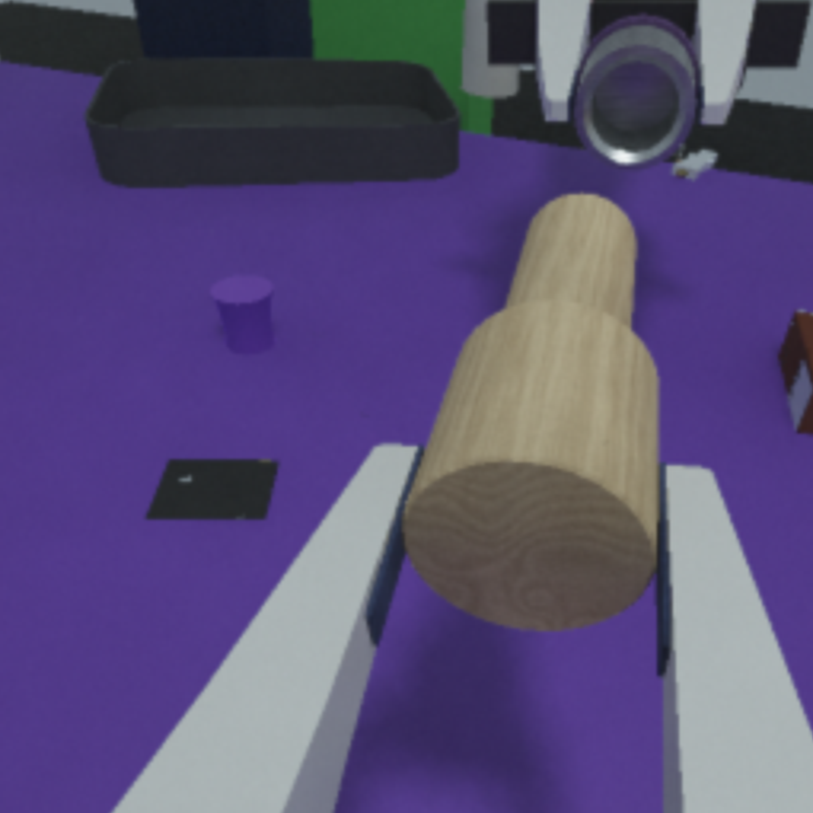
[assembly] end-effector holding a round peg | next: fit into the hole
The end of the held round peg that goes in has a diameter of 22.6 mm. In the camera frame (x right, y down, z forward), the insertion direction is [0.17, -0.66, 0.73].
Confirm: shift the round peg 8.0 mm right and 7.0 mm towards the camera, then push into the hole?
Yes. It's already straight, so go ahead.
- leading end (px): (580, 247)
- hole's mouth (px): (634, 111)
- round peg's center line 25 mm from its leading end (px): (569, 309)
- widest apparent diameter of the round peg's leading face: 110 px
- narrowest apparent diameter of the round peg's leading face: 102 px
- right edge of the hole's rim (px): (678, 114)
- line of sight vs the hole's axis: 17.0°
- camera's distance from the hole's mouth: 22.3 cm
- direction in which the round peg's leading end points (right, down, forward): [0.17, -0.66, 0.73]
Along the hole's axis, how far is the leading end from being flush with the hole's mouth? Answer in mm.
Can't tell exactly at this size: probably 52 to 75 mm. A closer look would help.
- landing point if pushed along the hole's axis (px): (600, 135)
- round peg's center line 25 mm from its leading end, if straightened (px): (569, 309)
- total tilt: 0.0°
